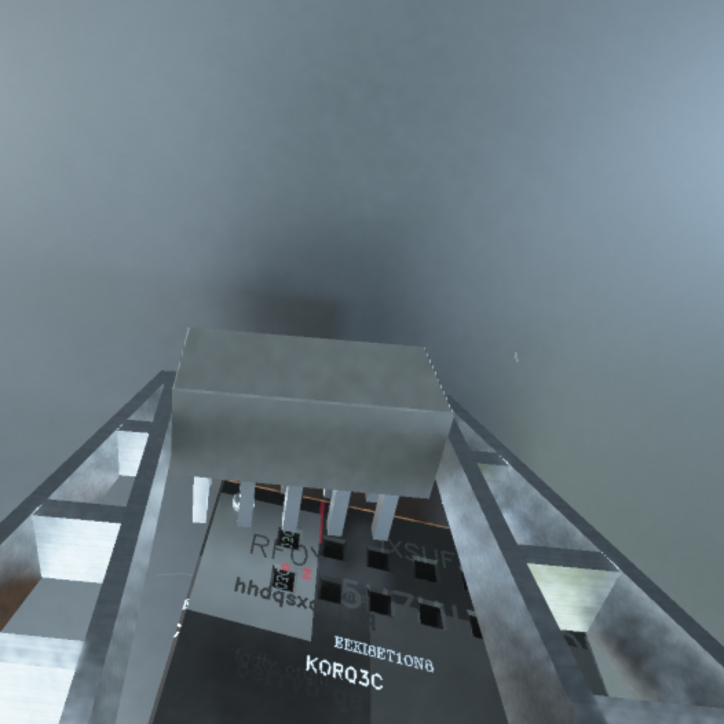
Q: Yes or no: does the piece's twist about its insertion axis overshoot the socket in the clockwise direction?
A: No
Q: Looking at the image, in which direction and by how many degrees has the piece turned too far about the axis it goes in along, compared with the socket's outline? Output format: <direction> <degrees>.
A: counterclockwise 9
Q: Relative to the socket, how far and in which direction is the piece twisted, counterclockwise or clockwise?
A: It's twisted 9° counterclockwise.
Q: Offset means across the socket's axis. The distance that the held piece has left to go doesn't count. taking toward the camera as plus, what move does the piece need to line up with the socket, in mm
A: +5 mm
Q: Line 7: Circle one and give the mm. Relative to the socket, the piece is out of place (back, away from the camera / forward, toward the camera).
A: Back, away from the camera, 5 mm
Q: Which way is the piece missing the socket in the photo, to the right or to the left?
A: It's missing it to the left.
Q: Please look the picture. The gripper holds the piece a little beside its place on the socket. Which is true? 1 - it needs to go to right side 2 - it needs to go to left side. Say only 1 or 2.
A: 1
